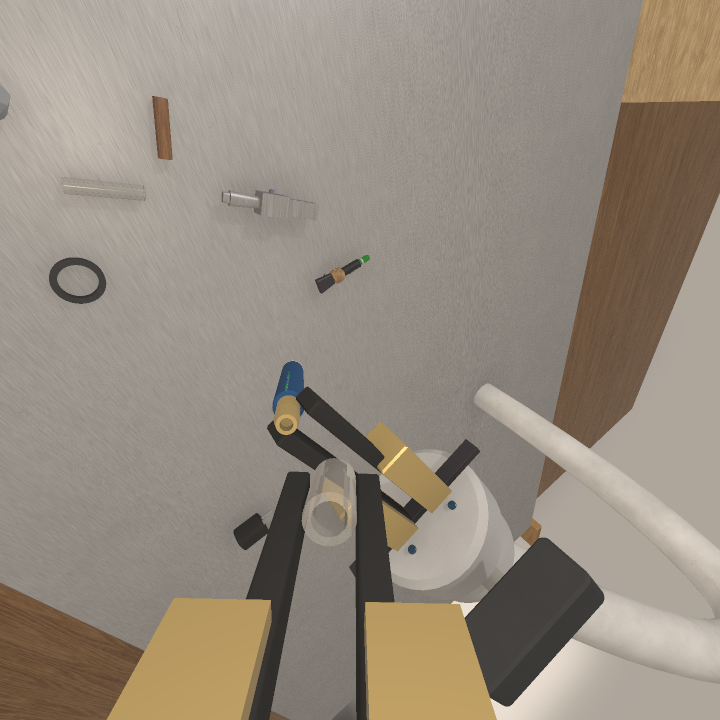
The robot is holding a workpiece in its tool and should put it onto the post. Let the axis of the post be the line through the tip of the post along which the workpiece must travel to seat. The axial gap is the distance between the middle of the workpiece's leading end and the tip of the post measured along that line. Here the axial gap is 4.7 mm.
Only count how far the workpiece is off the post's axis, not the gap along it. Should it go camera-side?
Yes.

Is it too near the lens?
No

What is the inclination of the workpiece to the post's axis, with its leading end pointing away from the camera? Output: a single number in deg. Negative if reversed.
7

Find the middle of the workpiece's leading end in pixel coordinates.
(334, 478)

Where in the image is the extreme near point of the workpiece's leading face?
(333, 458)

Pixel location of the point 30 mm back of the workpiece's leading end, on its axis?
(329, 516)

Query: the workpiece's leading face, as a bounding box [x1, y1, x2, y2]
[313, 457, 355, 499]

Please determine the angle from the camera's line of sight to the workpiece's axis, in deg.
20°

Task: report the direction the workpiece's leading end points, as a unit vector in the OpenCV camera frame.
[-0.02, -0.04, 1.00]

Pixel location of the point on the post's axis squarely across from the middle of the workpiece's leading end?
(285, 428)

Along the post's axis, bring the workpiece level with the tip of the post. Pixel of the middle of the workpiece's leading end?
(333, 473)
